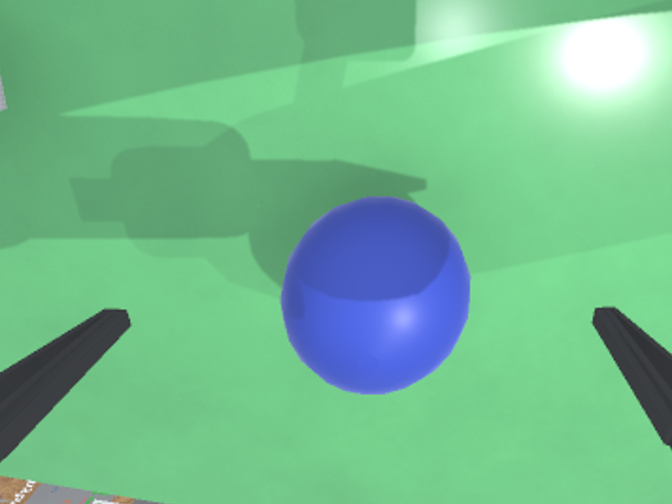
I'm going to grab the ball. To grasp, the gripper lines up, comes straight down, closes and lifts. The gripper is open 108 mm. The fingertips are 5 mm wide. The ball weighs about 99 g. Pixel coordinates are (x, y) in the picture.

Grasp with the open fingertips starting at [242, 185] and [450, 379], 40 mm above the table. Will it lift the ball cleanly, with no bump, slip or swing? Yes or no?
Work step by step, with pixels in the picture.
Way in: clear.
The fingers overlap it by 28 mm from their tips.
Width at the pads: 65 mm
Once gripped, the pads press on it about 10° from head-on.
Weight: about 99 g
Center of mass: [379, 287], 4 mm horizontally from the middle of where it's gripped
The pads can hold that.
Answer: Yes
